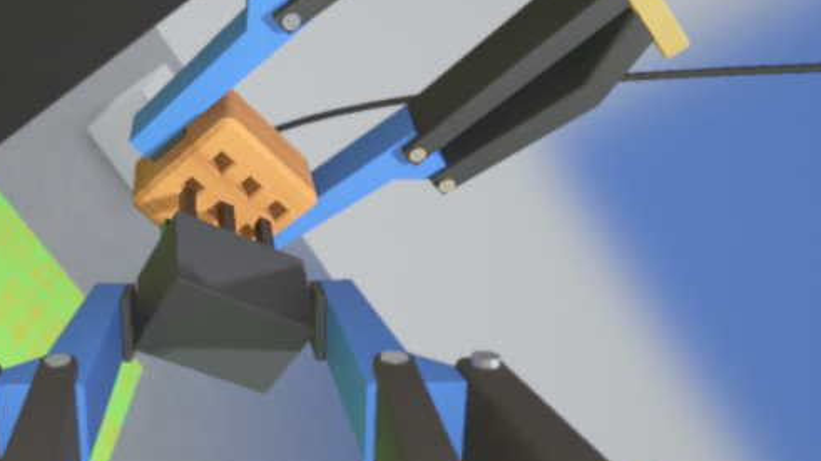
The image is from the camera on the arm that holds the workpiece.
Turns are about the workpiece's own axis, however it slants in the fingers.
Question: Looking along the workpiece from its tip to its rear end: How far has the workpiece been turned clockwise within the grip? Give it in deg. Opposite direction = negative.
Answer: -29

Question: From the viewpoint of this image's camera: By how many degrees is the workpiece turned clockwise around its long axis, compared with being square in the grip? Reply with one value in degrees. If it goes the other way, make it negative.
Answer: +29

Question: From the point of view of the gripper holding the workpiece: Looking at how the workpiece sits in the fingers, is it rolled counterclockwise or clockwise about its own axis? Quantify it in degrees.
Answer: clockwise, 29°

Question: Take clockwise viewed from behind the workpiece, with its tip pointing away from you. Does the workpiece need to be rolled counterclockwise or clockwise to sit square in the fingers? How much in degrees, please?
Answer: counterclockwise, 29°
